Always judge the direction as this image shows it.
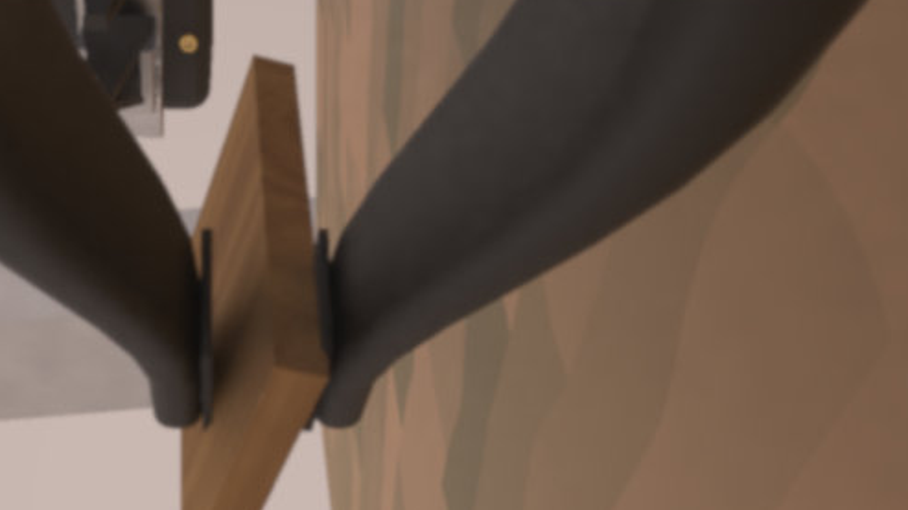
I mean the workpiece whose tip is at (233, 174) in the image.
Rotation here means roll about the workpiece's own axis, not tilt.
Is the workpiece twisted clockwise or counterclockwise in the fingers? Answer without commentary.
Clockwise
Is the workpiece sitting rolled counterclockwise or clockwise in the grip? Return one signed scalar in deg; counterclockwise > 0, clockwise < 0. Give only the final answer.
-15.9
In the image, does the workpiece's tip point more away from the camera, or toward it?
Away
